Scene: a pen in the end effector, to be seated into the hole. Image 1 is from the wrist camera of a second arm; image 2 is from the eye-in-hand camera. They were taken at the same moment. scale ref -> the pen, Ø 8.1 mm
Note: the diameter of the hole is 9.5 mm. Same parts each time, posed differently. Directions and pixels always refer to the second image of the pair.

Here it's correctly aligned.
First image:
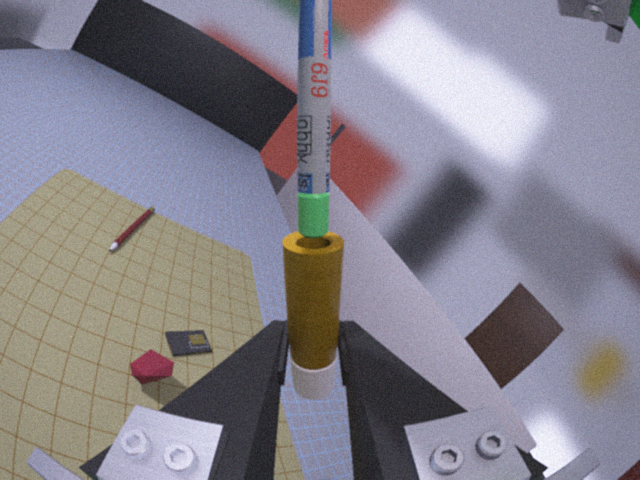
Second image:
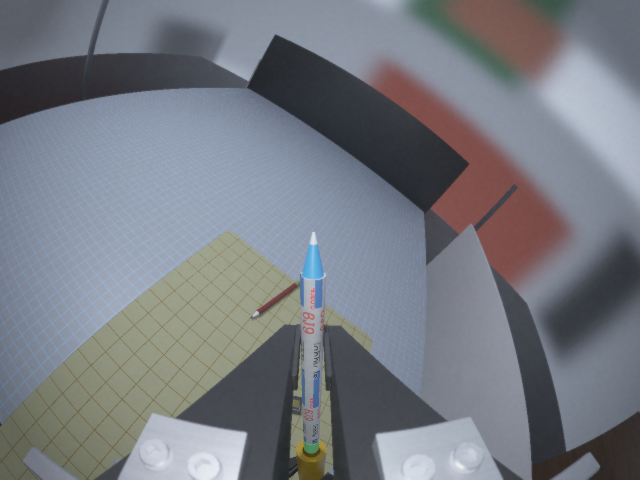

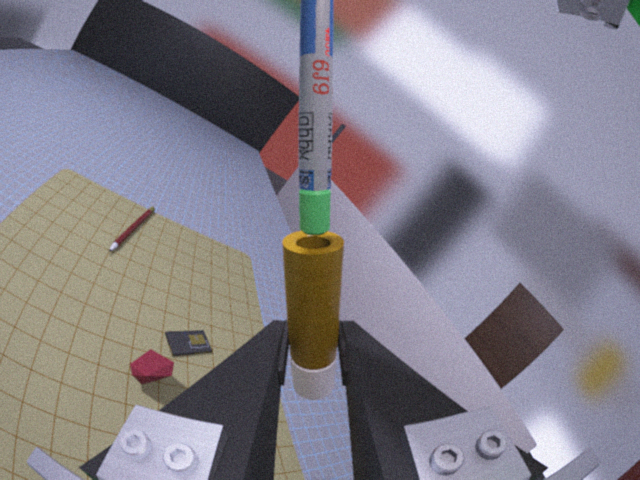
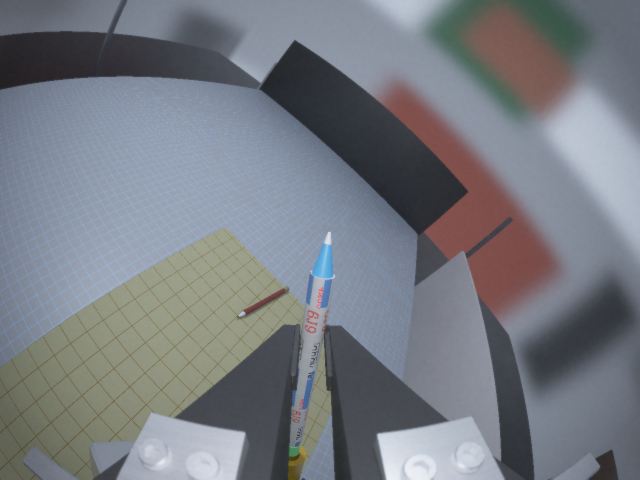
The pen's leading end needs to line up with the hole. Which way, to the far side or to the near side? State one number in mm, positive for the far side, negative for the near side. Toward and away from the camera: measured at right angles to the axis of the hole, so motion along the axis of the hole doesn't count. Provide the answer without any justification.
0.1

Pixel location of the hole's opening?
(290, 453)

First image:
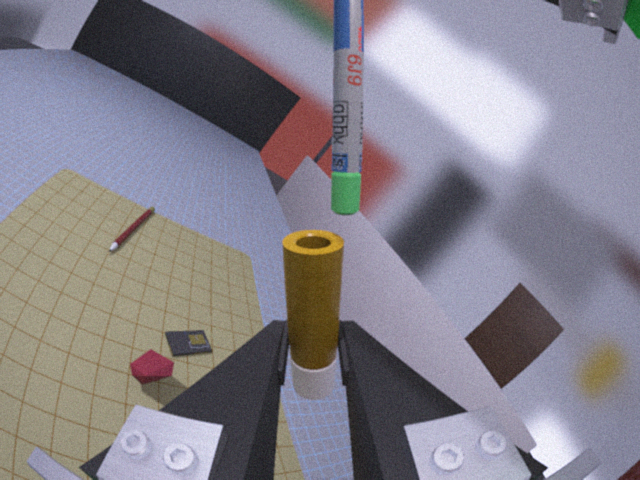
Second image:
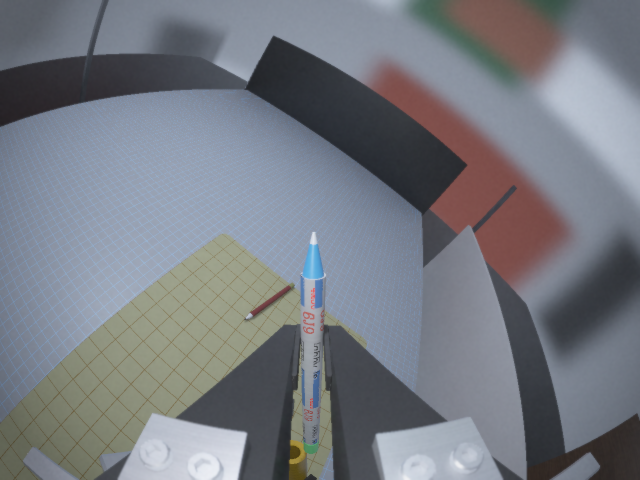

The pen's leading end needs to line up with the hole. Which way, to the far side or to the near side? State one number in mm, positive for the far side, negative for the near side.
1.7

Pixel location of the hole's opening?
(292, 451)

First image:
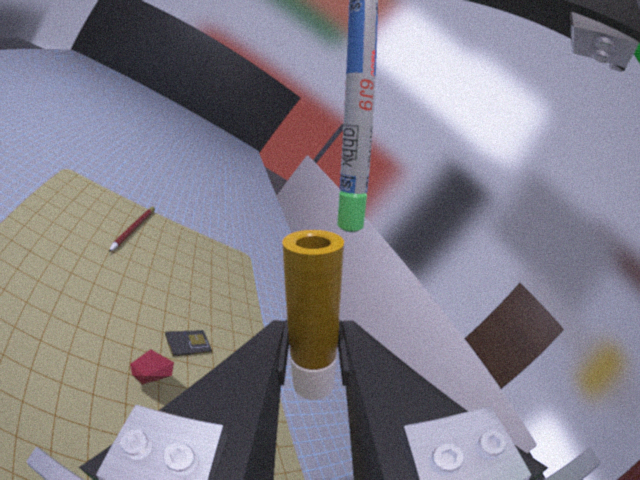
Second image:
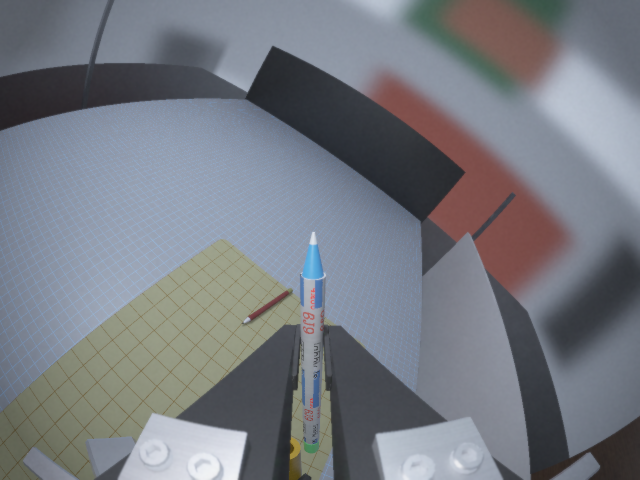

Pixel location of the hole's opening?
(285, 447)
